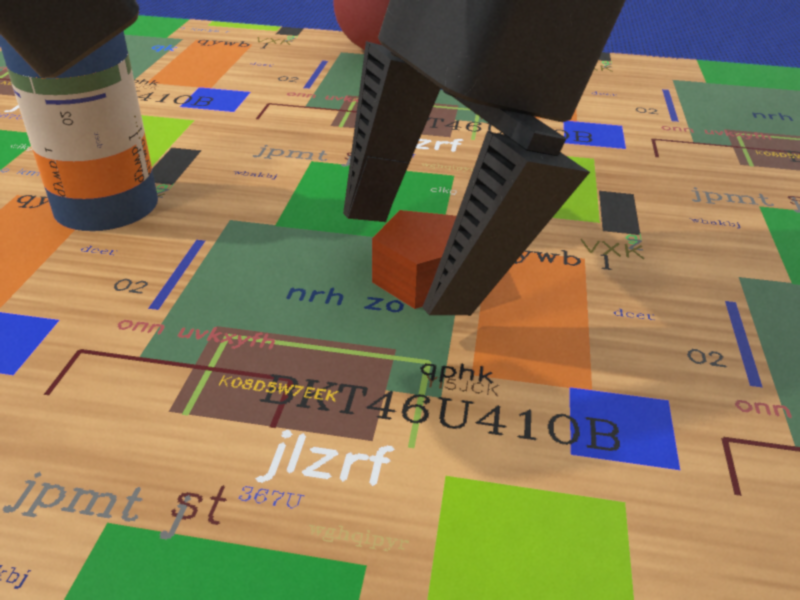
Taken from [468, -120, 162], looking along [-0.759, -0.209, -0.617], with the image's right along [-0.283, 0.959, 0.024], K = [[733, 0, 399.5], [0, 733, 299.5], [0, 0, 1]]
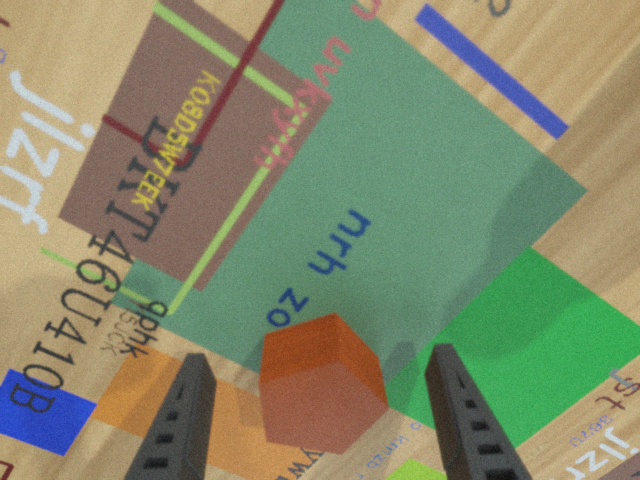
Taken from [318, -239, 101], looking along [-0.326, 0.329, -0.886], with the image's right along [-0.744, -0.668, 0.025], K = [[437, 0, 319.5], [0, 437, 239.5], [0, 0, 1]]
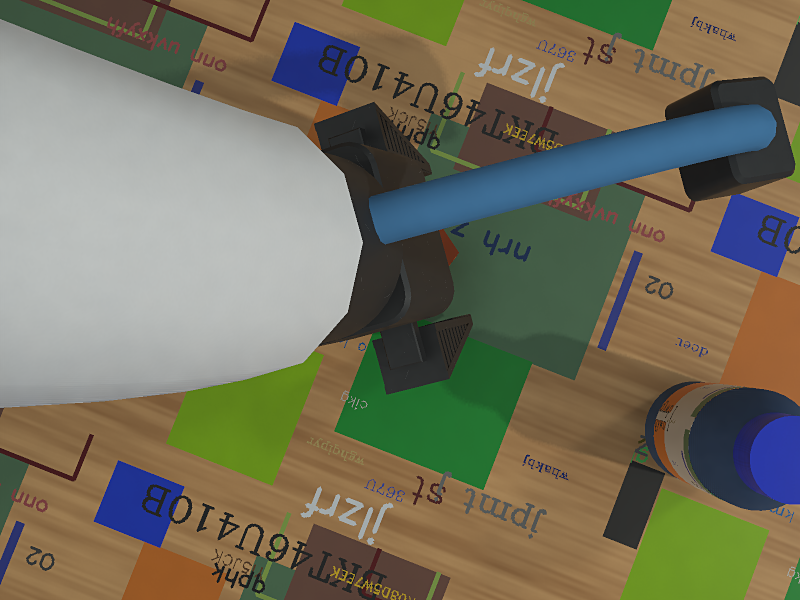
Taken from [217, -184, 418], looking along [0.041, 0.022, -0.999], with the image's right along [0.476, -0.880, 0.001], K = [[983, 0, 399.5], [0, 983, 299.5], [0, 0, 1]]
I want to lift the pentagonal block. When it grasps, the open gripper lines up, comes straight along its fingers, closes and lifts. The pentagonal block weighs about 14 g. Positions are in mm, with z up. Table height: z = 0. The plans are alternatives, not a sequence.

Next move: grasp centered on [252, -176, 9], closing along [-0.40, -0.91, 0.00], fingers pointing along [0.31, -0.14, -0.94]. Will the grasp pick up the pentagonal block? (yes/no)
yes

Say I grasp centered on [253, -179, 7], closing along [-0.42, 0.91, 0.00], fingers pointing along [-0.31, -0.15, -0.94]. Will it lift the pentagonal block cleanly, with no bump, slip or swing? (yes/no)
yes

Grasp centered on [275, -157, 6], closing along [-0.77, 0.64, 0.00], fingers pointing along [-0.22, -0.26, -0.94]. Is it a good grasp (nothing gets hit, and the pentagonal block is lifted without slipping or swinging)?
No.
